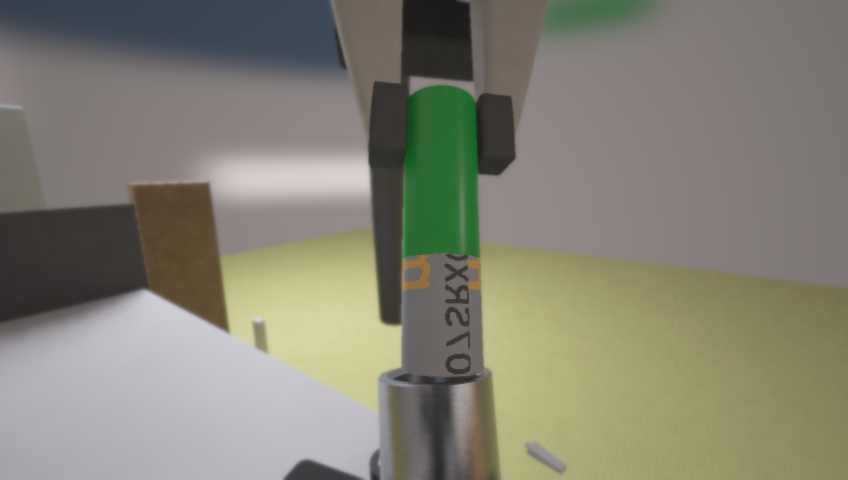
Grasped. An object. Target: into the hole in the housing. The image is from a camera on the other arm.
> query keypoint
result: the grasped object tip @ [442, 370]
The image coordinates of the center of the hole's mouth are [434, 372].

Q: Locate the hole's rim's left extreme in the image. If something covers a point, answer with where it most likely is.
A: [392, 374]
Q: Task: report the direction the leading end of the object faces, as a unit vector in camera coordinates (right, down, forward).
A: [0.00, 0.98, -0.21]
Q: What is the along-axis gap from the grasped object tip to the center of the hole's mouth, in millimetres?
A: 1.1 mm
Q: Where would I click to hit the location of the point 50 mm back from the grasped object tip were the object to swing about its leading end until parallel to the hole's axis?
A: [429, 157]
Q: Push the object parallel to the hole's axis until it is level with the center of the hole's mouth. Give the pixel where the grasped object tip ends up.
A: [442, 375]
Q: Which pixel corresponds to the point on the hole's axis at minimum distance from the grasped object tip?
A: [434, 367]
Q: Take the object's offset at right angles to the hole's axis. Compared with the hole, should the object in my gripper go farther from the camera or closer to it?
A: It should go farther from the camera.
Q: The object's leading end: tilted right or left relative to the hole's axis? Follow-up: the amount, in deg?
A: Left, 3°
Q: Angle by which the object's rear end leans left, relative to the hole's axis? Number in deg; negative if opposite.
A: -3
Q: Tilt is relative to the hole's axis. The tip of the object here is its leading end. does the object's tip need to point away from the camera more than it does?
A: yes
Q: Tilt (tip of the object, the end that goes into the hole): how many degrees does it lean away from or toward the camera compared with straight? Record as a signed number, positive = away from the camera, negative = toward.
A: -2°
